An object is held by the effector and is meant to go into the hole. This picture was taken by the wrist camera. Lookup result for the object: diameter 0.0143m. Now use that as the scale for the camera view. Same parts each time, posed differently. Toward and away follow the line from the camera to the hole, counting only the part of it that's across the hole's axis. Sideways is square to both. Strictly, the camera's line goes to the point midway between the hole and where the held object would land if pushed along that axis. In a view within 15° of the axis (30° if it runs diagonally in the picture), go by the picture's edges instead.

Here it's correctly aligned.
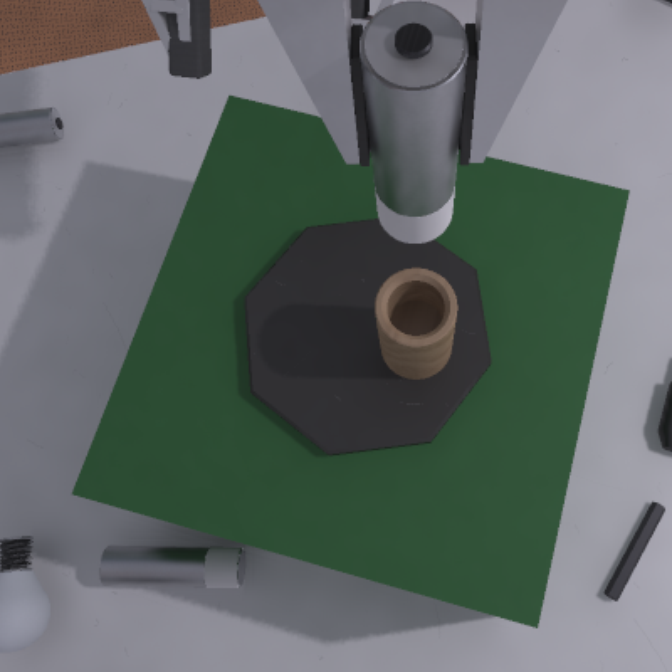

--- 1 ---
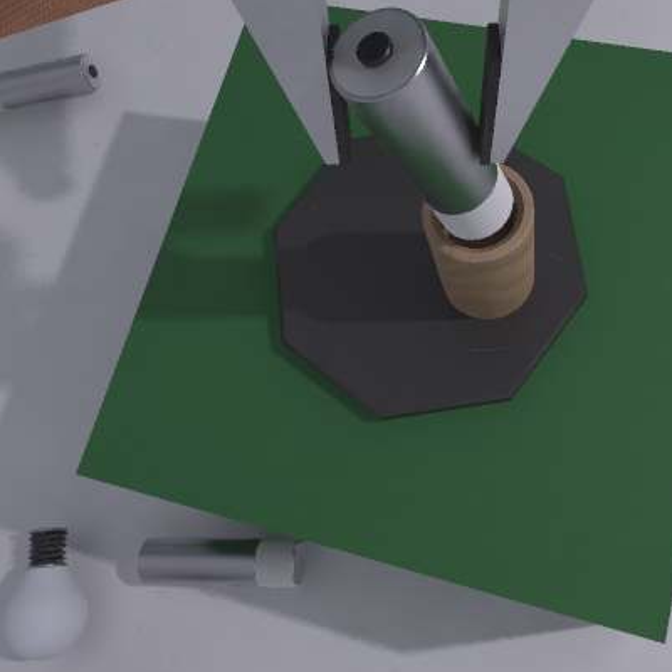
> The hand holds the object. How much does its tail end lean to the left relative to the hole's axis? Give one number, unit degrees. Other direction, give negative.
+11.2
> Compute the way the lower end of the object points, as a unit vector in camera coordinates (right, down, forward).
[0.33, 0.28, 0.90]

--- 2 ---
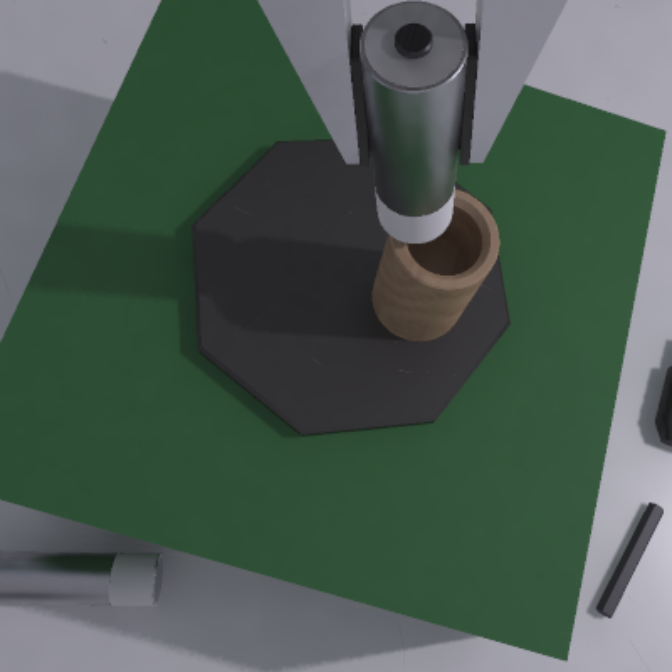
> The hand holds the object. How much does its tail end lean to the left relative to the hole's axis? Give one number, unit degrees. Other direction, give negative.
+8.2
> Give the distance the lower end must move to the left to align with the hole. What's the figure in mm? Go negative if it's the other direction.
-7.4
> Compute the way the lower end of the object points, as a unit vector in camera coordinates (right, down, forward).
[0.00, 0.31, 0.95]

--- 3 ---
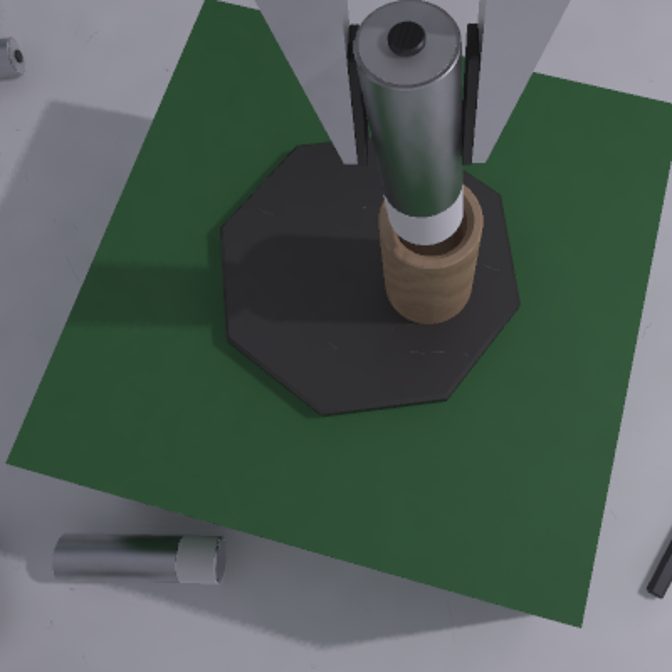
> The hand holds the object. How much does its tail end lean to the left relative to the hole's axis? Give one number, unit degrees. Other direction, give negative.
+3.3
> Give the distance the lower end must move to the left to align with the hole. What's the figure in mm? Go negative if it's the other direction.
-1.1
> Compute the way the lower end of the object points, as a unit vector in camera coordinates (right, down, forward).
[0.06, 0.32, 0.95]

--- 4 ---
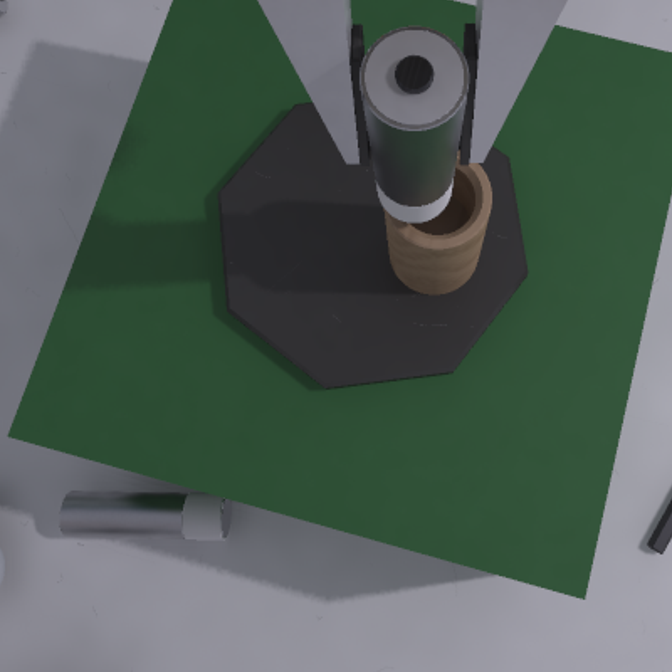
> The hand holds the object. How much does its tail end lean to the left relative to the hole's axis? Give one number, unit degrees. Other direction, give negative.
-0.4
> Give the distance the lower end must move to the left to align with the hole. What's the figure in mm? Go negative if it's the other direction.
-4.5
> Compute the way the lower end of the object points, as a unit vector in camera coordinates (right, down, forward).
[0.00, 0.12, 0.99]

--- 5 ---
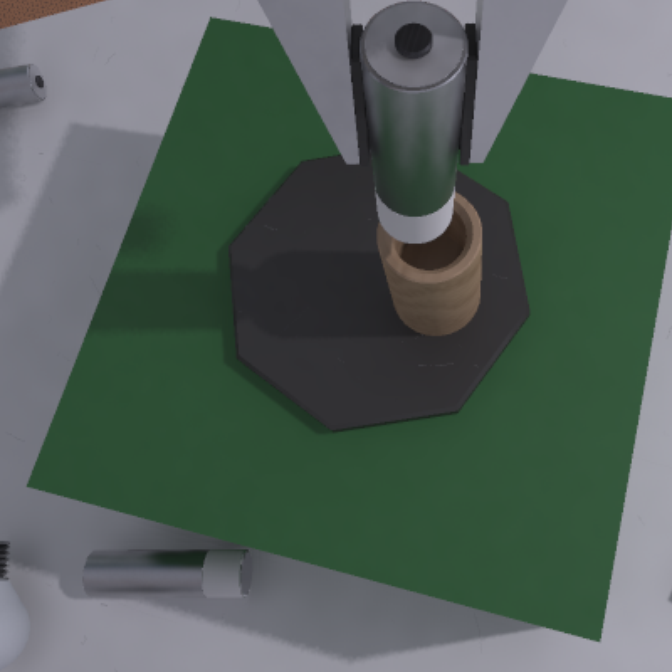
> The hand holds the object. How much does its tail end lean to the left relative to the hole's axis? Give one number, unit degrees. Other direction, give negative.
-3.5
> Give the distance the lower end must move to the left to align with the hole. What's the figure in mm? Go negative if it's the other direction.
-2.1
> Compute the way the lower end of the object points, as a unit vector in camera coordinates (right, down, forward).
[0.00, 0.31, 0.95]

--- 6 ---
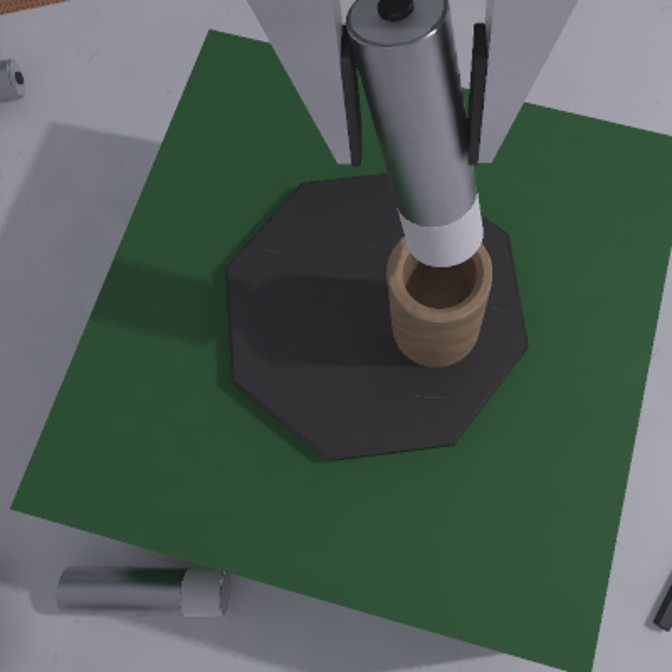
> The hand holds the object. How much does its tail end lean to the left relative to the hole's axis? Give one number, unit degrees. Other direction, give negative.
+10.3
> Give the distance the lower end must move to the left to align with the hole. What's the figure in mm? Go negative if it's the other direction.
+0.6
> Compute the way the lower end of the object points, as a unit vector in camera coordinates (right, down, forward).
[0.16, 0.53, 0.83]
